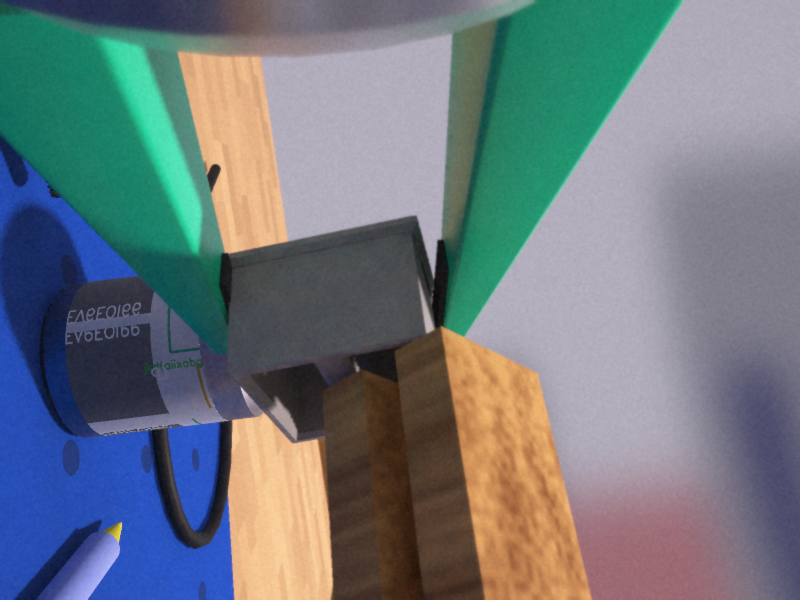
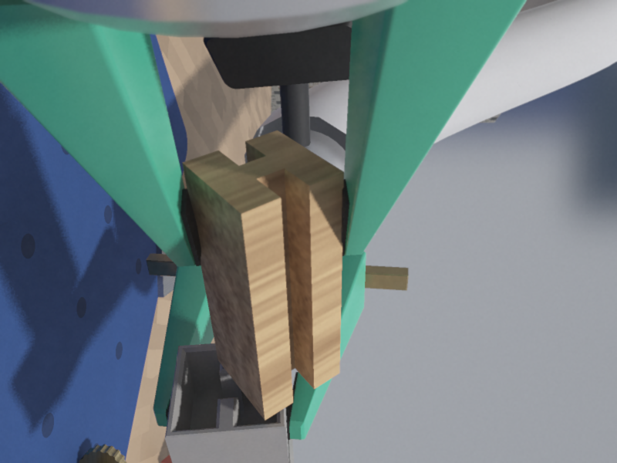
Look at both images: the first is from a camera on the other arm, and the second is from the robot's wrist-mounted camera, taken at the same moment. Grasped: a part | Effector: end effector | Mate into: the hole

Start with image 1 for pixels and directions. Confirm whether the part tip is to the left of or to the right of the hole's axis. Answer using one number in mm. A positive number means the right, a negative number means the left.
+14

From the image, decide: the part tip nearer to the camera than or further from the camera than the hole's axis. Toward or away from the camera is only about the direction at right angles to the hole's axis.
Nearer

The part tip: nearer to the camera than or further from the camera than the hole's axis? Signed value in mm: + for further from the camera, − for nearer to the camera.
-6

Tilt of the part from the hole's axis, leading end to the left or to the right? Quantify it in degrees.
0°

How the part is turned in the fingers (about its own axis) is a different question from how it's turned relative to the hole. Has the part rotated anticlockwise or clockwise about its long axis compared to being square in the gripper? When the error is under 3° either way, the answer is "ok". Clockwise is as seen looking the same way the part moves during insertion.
Anticlockwise

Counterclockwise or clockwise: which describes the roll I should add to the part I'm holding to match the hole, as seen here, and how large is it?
Clockwise, 32°.

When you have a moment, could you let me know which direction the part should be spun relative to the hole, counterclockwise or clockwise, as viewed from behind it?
Clockwise

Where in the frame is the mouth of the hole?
(350, 397)

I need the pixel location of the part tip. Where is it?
(431, 382)

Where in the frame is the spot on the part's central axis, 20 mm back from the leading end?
(448, 498)

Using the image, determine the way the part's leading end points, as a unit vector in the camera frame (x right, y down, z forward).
[-0.11, -0.83, 0.54]

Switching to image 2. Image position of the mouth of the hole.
(227, 383)

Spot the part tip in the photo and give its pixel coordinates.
(277, 366)

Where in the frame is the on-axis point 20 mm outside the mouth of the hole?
(219, 336)

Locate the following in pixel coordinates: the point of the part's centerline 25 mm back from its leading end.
(272, 306)

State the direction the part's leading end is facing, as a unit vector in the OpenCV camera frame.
[0.02, 0.80, 0.60]

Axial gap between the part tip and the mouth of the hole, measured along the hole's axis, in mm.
2 mm

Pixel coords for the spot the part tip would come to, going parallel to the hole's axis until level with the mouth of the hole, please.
(278, 369)

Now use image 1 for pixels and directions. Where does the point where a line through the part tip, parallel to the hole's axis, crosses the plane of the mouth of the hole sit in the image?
(430, 374)
